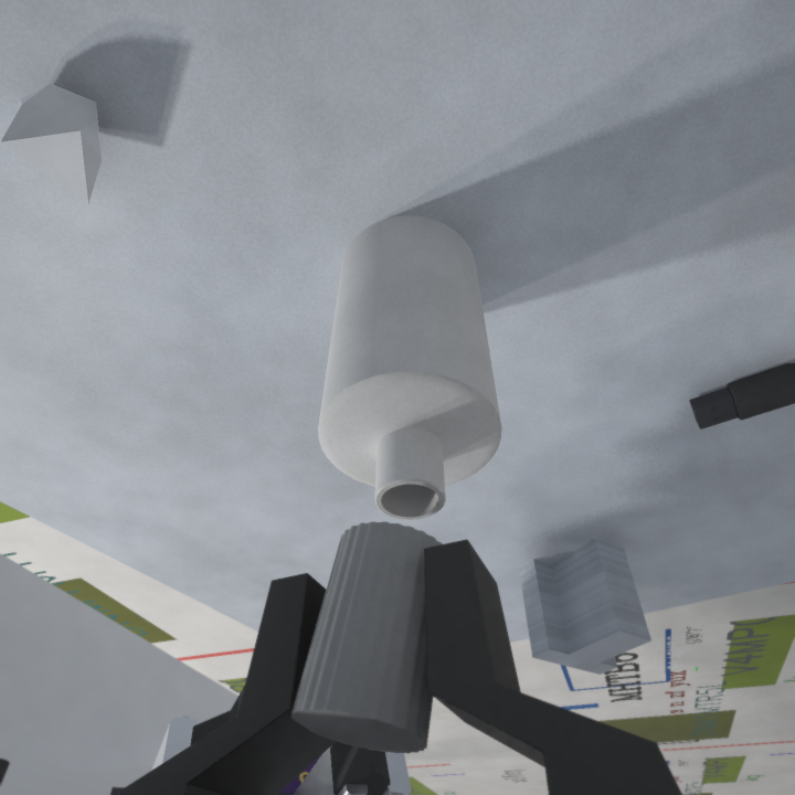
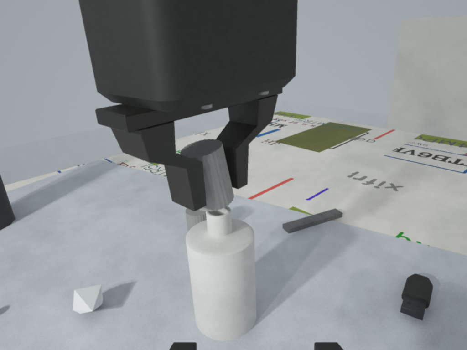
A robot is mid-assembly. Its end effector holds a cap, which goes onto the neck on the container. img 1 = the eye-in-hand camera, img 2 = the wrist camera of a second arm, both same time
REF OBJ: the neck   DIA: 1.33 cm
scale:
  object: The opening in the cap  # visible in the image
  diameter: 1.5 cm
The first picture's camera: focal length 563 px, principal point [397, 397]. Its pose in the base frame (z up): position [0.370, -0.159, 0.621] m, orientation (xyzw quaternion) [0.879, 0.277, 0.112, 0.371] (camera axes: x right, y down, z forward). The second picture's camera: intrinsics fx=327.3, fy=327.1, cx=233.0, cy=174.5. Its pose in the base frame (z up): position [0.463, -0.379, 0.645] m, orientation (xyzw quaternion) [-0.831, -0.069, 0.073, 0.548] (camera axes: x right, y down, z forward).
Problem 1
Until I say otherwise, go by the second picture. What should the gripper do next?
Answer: Tilt the cap's back end 9° right and 5° to the far side, pivoting on its leading end. Move the cap 1.5 mm right and 4.1 mm to the far side. Then slide it straight on.
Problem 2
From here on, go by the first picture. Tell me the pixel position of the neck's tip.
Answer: [410, 501]
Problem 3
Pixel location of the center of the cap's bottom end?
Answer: [394, 551]
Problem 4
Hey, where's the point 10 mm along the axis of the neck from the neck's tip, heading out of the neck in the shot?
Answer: [410, 549]
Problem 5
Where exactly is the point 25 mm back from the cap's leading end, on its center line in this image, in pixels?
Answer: [364, 701]
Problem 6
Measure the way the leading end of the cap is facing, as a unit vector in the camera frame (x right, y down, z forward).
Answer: [0.18, -0.72, 0.67]
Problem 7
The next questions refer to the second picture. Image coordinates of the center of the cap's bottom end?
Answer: [214, 199]
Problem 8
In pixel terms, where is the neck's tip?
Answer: [218, 210]
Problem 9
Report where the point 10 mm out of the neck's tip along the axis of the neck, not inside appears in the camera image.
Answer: [217, 193]
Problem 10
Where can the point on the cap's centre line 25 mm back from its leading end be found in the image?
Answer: [203, 156]
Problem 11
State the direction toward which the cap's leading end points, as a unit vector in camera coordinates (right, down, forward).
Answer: [0.19, 0.86, 0.47]
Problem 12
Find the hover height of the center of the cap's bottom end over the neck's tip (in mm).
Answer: 8.6 mm
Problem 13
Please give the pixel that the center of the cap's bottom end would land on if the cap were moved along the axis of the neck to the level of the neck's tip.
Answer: [215, 214]
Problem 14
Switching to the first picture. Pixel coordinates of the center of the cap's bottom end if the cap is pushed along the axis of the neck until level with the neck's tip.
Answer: [395, 511]
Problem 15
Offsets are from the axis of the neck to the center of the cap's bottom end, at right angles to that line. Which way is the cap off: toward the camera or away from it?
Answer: Away from the camera, 3.4 mm.
